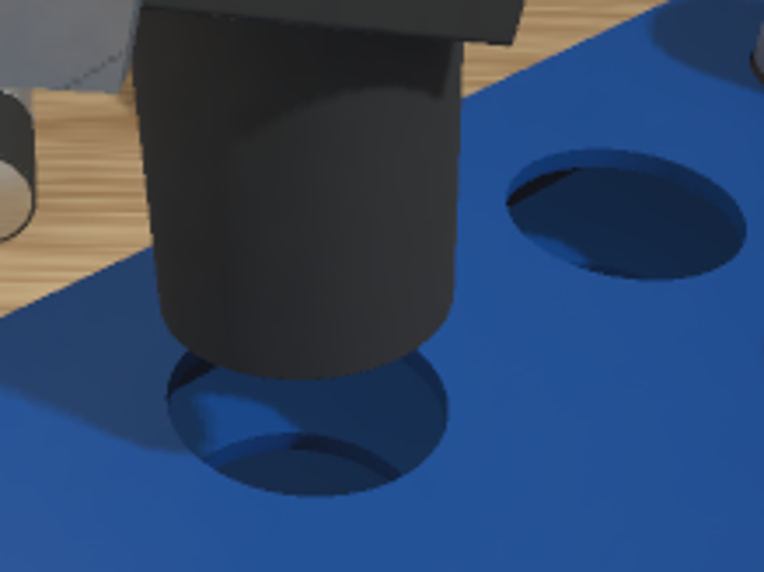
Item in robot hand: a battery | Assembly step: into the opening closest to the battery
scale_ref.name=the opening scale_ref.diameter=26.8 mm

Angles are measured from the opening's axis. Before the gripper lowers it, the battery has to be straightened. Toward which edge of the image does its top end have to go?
Right

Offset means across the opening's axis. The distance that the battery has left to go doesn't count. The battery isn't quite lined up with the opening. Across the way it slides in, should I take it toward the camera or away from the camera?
away

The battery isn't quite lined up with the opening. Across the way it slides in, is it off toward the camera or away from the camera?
toward

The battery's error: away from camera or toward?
Toward the camera.

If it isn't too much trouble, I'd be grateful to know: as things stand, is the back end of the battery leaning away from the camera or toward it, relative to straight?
Away

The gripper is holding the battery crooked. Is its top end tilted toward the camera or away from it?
away

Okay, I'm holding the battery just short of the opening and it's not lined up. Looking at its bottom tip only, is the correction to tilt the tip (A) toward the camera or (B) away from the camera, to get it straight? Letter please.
B

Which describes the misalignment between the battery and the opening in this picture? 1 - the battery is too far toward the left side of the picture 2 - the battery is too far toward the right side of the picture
1

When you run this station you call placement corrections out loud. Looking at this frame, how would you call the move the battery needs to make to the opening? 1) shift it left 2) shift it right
2
